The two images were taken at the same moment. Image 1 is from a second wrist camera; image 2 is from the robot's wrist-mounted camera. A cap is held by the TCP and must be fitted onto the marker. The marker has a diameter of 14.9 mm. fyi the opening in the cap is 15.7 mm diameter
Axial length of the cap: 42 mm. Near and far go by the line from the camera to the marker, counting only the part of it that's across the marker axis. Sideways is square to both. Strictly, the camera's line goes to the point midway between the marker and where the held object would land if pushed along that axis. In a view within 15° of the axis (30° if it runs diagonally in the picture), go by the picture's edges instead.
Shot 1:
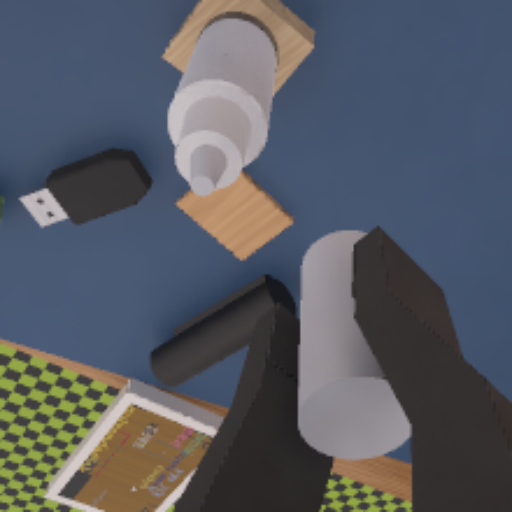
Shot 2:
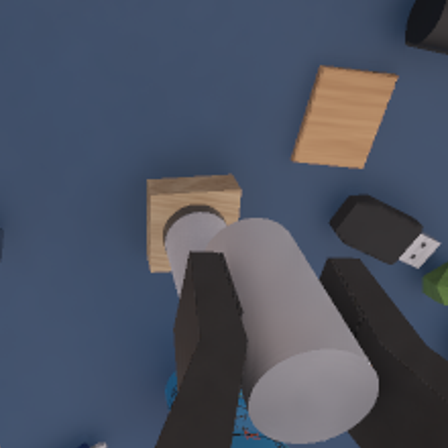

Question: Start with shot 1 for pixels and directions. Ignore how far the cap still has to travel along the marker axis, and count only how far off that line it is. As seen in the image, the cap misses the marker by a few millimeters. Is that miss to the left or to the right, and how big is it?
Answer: To the right, 30.5 mm
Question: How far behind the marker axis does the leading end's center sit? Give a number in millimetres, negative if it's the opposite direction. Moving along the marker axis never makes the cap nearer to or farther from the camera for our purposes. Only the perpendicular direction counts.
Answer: +15.9
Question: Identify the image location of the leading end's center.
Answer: (348, 268)
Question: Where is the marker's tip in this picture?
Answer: (201, 186)
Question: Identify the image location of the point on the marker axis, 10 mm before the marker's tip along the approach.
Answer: (194, 213)
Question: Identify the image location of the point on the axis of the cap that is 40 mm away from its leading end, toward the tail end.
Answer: (357, 409)
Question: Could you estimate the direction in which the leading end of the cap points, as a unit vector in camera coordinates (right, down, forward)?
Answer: [-0.08, -0.59, 0.80]
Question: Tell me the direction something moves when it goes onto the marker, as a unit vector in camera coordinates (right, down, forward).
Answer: [-0.07, -0.60, 0.80]
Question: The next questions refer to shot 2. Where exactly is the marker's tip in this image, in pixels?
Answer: (247, 378)
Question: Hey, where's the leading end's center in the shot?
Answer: (248, 259)
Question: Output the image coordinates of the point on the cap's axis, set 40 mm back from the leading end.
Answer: (308, 389)
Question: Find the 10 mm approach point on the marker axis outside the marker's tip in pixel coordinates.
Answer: (258, 407)
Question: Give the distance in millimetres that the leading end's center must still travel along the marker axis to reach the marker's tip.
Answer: 0.9 mm
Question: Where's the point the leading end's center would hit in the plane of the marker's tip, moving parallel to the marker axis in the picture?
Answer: (247, 257)
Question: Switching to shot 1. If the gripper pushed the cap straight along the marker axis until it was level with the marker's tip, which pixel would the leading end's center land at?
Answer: (348, 266)
